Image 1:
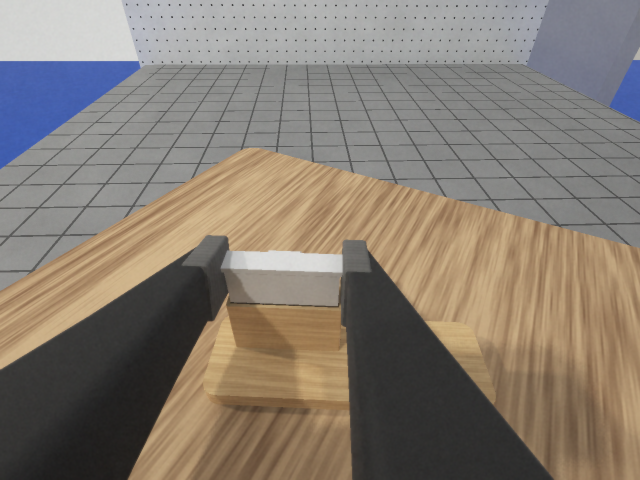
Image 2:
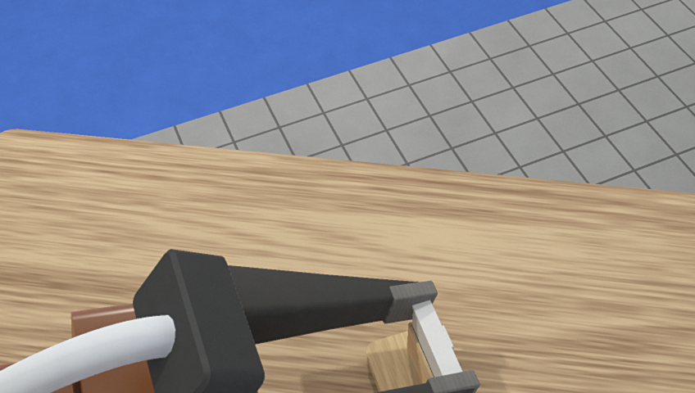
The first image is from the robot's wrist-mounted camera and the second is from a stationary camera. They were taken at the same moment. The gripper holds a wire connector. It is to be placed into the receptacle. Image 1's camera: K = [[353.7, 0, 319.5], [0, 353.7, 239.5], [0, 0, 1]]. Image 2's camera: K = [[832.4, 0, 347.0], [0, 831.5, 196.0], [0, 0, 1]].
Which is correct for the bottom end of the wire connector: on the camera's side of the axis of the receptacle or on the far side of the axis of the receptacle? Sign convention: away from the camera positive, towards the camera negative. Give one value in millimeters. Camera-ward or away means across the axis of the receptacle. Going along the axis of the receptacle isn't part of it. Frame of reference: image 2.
0.0
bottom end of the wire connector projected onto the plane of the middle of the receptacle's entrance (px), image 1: x=285, y=296
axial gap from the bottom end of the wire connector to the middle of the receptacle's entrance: 0.1 mm
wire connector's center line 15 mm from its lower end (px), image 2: x=437, y=341
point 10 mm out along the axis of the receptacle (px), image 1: x=284, y=277
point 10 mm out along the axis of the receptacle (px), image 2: x=436, y=347
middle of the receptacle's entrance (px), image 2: x=435, y=357
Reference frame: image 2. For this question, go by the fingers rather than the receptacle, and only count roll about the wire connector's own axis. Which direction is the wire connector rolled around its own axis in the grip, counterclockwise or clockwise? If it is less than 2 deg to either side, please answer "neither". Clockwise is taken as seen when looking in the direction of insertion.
neither
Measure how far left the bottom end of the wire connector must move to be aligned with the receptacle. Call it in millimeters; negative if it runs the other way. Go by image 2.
0.0
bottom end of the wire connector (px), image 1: x=285, y=295
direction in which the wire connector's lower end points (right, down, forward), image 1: [-0.01, 0.78, 0.63]
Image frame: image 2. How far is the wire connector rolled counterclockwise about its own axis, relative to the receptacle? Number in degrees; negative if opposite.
0
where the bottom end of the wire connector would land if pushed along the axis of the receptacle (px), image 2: x=435, y=357
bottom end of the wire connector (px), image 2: x=435, y=356
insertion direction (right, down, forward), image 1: [-0.01, 0.78, 0.63]
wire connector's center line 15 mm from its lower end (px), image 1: x=283, y=266
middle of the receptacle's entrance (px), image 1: x=285, y=296
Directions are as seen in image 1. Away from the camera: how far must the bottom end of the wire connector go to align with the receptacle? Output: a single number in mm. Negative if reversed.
0.0
